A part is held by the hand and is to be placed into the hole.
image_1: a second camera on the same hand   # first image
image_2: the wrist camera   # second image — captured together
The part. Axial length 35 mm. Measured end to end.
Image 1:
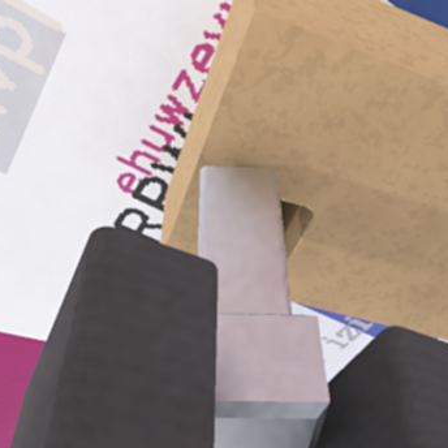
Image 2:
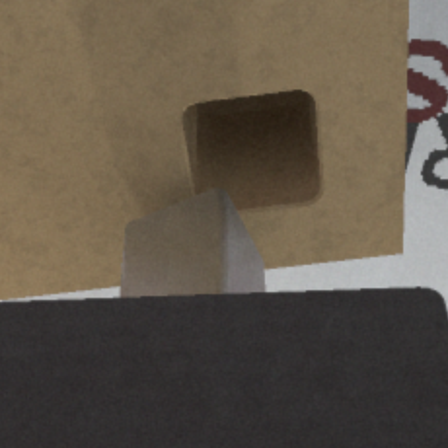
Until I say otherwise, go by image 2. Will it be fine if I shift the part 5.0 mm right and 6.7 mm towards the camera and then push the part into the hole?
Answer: Not yet. Roll the part 17 degrees clockwise, as seen from its rear end. Then make that move, and push it straight in.
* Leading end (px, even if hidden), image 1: (237, 195)
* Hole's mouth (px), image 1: (265, 229)
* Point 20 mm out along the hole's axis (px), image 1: (271, 346)
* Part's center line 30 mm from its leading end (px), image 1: (244, 401)
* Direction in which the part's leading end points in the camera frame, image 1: [-0.04, -0.77, 0.63]
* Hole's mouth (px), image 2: (253, 156)
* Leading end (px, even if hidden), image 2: (195, 243)
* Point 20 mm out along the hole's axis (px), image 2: (266, 332)
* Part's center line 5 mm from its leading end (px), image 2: (195, 281)
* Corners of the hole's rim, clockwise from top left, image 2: (178, 107), (314, 89), (321, 201), (199, 216)
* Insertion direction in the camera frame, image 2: [-0.02, -0.77, 0.64]
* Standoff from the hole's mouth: 2.2 mm
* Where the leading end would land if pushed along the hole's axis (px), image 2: (195, 226)
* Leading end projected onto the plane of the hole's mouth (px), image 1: (236, 184)
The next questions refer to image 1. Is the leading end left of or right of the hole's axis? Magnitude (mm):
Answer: Left, 3.6 mm
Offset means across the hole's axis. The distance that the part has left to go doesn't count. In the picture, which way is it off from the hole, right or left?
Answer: left
